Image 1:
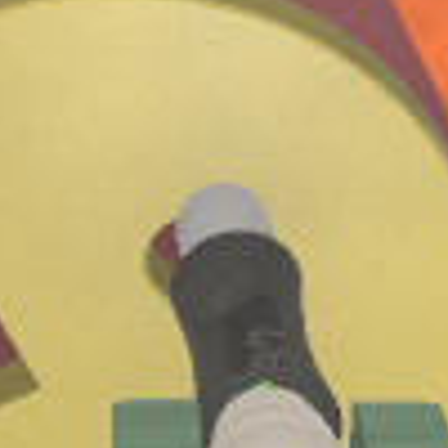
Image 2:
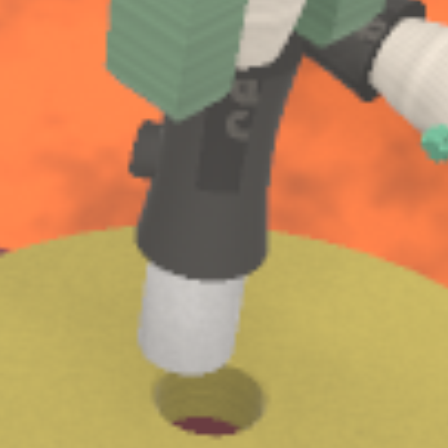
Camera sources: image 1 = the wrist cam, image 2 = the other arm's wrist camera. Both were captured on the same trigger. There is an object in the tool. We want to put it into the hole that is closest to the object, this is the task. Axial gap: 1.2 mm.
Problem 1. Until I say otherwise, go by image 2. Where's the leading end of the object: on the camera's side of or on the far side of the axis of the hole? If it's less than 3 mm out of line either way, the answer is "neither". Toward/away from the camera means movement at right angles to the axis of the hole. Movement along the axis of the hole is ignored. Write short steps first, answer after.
Image 2: leading end at (185, 345), hole at (209, 395)
Image 1: leading end at (222, 222), hole at (199, 263)
Let g be the gap along the axis, d the offset away from image 2's camera, and s the offset to the right in image 2
s ≈ -2.6 mm
In image 2 it looks 4.0 mm out along the axis: 0.75 g + 0.66 d + 0.01 s = 4.0
In image 1 it looks -3.4 mm out along the axis: 0.52 g - 0.5 d + 0.69 s = -3.4
Solving: g = 1.3 mm, d = 4.6 mm
So: far side
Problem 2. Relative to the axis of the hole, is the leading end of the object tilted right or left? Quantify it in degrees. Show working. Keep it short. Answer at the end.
Leading end at (185, 345)
20 mm back along its center line: (215, 150)
If it were straight, that would be at (203, 157)
The difference has a component of 11.3 px right
At about 12.42 px/mm, that's 11.3 / 12.42 = 0.9 mm
Its back end leans asin(0.9 / 20) = 3° that way, so its leading end points left
So: left, 3°
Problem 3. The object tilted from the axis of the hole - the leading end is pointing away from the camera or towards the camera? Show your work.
If it were straight, the object would be seen about 49° from end-on
It's seen about 53° from end-on
Its back end leans 53 - 49 = 4° away from the camera, so its leading end points towards the camera
So: towards
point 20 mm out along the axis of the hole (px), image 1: (205, 395)
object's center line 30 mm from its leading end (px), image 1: (266, 429)
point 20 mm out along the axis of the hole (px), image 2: (230, 207)
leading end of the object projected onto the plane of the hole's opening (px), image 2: (183, 356)
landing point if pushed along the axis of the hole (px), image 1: (221, 215)
